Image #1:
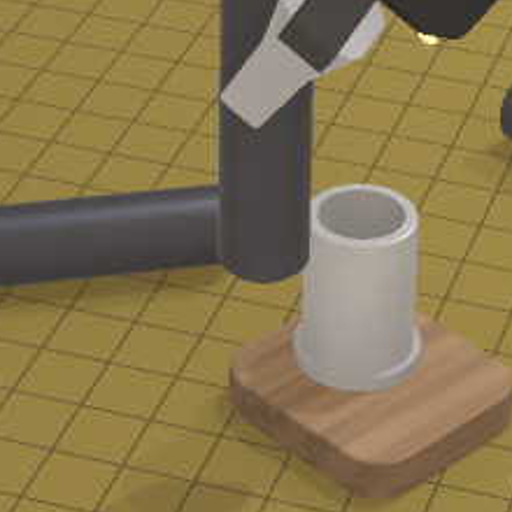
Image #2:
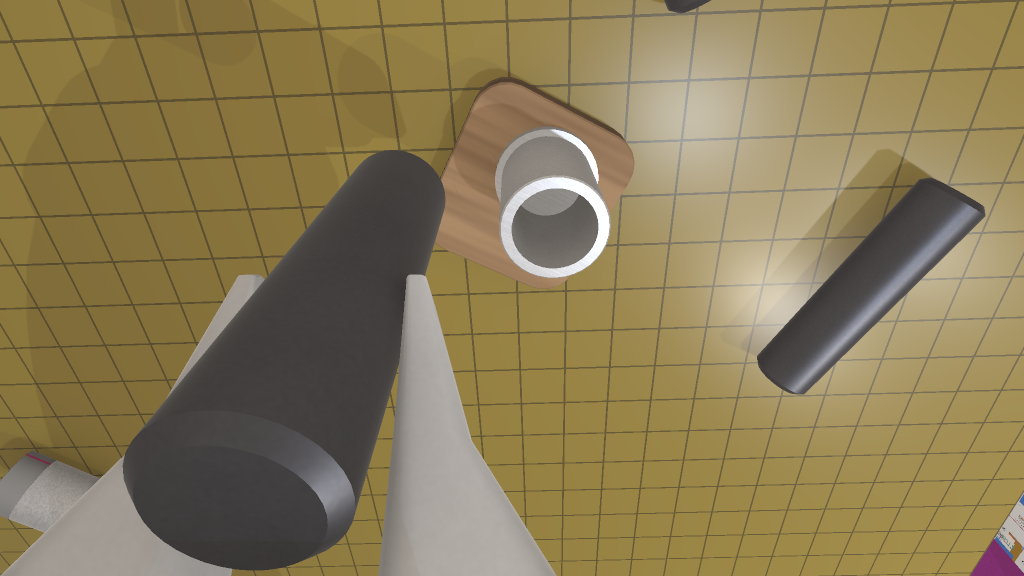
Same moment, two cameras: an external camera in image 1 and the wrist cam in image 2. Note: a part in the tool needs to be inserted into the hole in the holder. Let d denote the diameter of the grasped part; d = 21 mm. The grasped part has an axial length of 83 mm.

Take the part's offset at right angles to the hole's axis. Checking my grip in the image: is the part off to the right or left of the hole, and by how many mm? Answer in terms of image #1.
Left, 23 mm
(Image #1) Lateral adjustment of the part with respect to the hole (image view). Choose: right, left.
Right
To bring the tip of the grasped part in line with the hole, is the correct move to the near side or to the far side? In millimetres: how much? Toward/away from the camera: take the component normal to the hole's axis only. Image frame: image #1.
30 mm to the far side
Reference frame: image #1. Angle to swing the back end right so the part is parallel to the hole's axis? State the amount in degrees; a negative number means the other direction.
0
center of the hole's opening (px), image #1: [361, 214]
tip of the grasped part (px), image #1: [263, 262]
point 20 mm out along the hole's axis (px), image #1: [363, 142]
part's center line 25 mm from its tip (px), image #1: [265, 168]
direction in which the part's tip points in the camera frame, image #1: [-0.03, 0.92, 0.39]
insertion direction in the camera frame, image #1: [-0.03, 0.92, 0.39]
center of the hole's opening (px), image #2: [554, 229]
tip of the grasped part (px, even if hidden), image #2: [399, 194]
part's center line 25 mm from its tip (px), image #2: [375, 240]
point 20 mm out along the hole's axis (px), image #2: [561, 267]
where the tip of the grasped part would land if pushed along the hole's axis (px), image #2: [404, 184]
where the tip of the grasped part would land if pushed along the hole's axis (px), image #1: [263, 284]
